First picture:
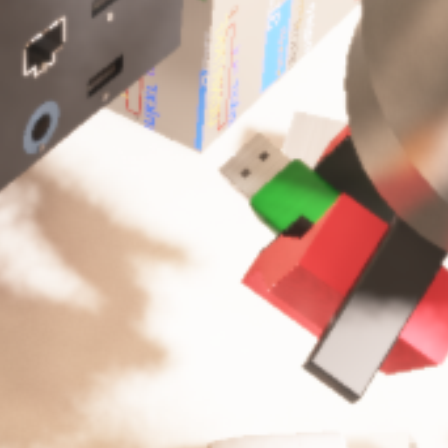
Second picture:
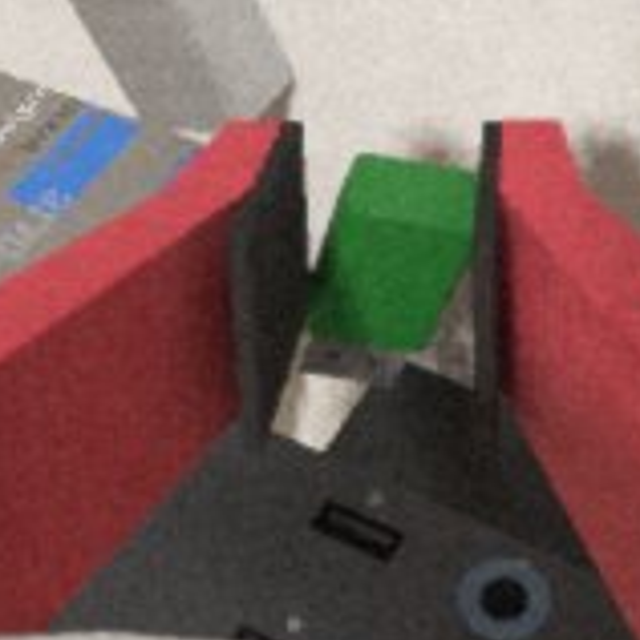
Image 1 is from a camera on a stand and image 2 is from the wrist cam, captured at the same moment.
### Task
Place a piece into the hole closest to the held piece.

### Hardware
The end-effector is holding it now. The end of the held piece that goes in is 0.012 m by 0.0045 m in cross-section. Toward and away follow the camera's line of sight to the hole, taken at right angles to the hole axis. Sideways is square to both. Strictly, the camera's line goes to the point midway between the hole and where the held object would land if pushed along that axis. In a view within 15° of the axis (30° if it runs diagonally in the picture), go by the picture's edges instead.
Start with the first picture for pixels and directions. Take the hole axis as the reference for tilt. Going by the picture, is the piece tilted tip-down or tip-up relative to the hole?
tip-up
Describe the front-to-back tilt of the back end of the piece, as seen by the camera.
Leaning toward the camera
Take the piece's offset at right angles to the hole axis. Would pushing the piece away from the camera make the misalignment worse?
Yes
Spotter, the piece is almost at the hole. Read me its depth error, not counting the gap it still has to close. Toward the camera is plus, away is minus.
-1.6 mm
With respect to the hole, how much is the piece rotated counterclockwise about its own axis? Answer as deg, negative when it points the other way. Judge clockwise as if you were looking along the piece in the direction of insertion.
26
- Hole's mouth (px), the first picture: (105, 76)
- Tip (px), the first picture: (241, 155)
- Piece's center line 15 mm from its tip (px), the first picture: (286, 195)
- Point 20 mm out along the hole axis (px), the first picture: (181, 115)
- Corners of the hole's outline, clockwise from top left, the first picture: (88, 80), (123, 52), (122, 71), (87, 99)
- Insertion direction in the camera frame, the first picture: [-0.77, -0.31, 0.55]
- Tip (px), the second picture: (346, 363)
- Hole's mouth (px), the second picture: (356, 530)
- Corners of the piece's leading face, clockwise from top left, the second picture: (298, 339), (396, 355), (393, 388), (295, 372)
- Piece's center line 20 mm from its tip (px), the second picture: (379, 284)
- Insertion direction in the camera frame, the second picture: [0.03, 0.66, 0.75]
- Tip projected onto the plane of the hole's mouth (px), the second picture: (365, 517)
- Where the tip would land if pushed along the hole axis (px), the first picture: (104, 84)
